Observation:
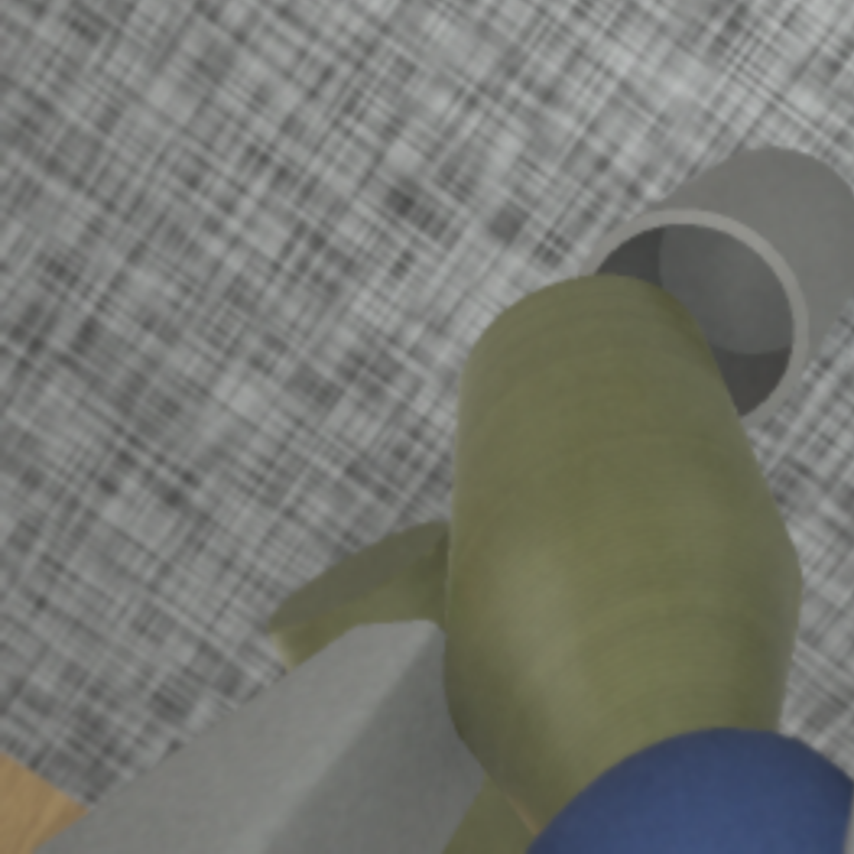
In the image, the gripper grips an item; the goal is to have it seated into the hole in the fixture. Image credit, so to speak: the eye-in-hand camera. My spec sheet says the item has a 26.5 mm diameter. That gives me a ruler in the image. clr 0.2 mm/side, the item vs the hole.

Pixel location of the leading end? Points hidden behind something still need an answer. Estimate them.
(589, 382)
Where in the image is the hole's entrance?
(687, 327)
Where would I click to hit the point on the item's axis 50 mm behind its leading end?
(646, 692)
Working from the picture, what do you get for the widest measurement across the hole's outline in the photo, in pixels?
214 px
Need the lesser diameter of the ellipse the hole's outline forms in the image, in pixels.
200 px
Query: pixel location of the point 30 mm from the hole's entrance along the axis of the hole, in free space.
(577, 439)
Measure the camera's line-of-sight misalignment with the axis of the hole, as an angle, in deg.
28 deg
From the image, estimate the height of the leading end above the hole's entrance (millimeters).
12.8 mm
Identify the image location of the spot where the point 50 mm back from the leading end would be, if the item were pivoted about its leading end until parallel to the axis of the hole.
(253, 691)
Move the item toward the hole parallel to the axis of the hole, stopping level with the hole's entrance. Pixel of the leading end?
(635, 340)
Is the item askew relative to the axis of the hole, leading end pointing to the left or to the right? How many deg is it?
Left, 29 deg
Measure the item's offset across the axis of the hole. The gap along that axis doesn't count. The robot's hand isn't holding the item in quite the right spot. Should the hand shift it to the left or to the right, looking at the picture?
It should shift it to the right.
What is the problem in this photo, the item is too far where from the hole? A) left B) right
A
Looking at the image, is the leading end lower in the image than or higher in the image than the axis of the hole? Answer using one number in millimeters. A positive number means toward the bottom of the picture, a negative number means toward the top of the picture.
1.8
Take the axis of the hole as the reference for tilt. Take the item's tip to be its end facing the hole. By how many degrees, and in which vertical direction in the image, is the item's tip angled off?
5° up
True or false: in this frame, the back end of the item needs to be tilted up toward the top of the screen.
True
